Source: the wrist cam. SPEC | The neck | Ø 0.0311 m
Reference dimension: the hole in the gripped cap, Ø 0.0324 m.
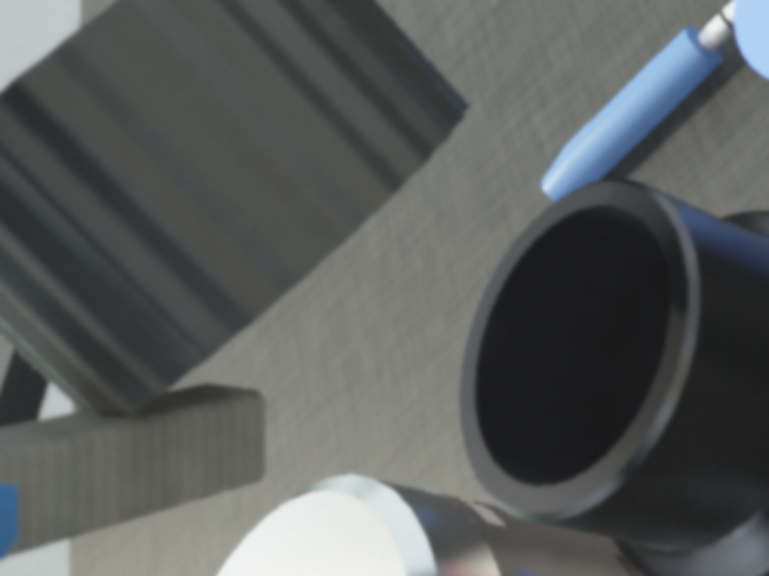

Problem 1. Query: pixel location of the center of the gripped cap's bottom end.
[292, 255]
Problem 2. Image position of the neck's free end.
[567, 340]
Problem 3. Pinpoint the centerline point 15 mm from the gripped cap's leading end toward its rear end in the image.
[159, 117]
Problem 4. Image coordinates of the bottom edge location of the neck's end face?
[508, 506]
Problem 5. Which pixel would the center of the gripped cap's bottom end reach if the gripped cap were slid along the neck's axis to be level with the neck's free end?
[525, 332]
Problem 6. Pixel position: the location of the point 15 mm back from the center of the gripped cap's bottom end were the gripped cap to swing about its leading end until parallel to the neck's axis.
[114, 196]
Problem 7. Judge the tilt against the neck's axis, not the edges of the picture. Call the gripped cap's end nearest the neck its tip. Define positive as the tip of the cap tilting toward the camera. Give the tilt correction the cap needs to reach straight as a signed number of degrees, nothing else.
-22
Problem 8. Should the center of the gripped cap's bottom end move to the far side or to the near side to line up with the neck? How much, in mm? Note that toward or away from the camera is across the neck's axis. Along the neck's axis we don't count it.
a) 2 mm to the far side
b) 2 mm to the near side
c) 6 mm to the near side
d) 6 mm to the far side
c
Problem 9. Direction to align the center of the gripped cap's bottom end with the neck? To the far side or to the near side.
near side
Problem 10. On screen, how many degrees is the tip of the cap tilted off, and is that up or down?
27°, down
